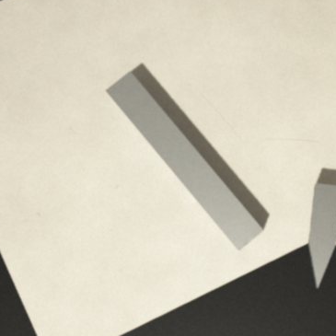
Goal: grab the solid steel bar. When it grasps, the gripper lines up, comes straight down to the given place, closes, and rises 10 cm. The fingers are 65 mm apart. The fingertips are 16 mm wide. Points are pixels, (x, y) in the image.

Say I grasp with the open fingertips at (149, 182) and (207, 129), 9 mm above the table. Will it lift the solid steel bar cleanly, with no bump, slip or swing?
Yes
